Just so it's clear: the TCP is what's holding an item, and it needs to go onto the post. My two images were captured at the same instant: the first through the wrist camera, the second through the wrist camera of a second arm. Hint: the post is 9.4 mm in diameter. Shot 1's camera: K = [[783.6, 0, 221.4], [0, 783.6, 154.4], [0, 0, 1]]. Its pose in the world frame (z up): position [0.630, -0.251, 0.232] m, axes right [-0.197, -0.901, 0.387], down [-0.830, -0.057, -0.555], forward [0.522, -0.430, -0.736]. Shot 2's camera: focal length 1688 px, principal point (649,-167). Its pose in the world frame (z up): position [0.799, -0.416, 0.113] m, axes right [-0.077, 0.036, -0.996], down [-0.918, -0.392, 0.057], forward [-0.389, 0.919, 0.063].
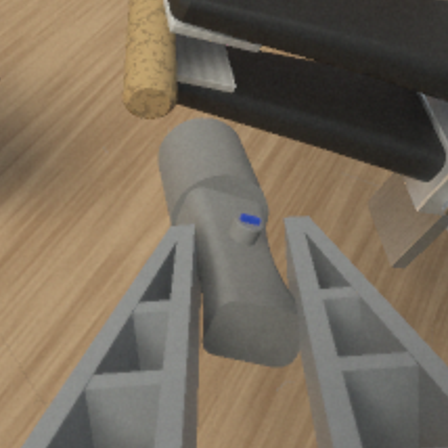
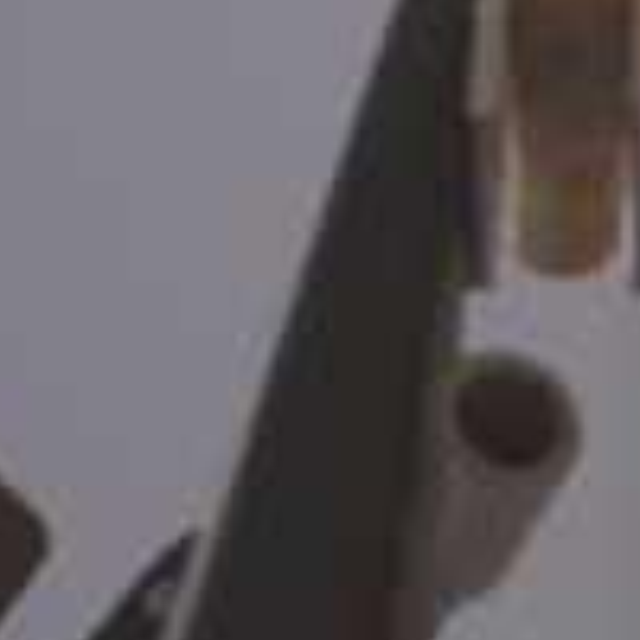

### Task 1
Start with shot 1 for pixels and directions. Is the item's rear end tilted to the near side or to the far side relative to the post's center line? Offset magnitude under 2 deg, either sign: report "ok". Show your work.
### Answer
If it were straight, the item would be seen about 46° from end-on
It's seen about 29° from end-on
Its rear end leans 46 - 29 = 17° to the near side, so its leading end points to the far side
Final answer: near side

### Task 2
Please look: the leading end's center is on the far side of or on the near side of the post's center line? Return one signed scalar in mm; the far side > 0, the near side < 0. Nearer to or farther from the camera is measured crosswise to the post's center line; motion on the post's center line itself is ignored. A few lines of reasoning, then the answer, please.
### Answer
Shot 1: leading end at (200,156), post at (149,103)
Shot 2: leading end at (509,417), post at (564,243)
Let g be the gap along the axis, d the offset away from shot 1's camera, and s the offset to the right in shot 1
s ≈ 8.5 mm
In shot 1 it looks 8.1 mm out along the axis: 0.67 g + 0.74 d - 0.03 s = 8.1
In shot 2 it looks -4.3 mm across the axis (right is positive): 0.93 d - 0.38 s = -4.3
Solving: g = 13.7 mm, d = -1.2 mm
Final answer: -1.2

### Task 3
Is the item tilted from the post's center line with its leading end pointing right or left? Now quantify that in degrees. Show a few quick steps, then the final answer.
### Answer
Leading end at (200,156)
30 mm back along its center line: (235,265)
If it were straight, that would be at (206,315)
The difference has a component of 26.9 px right
At about 7.58 px/mm, that's 26.9 / 7.58 = 3.5 mm
Its rear end leans asin(3.5 / 30) = 7° that way, so its leading end points left
Final answer: 7 deg left
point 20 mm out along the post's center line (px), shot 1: (146,189)
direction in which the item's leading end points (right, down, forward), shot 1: [-0.17, -0.47, 0.87]
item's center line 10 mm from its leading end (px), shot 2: (472,480)
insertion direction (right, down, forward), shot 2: [0.05, -0.81, -0.59]
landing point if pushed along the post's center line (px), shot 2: (509,313)
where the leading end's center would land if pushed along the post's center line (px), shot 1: (198,98)
